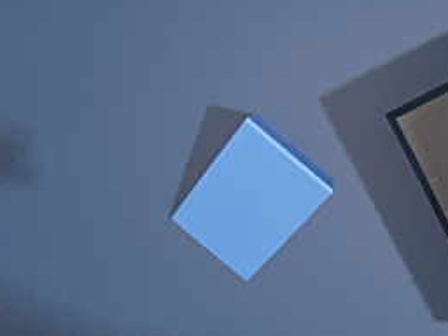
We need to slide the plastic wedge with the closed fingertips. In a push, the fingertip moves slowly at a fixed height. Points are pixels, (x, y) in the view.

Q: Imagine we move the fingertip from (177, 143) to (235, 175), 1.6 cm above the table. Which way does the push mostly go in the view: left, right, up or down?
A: right

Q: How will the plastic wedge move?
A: It slides along with almost no turn.
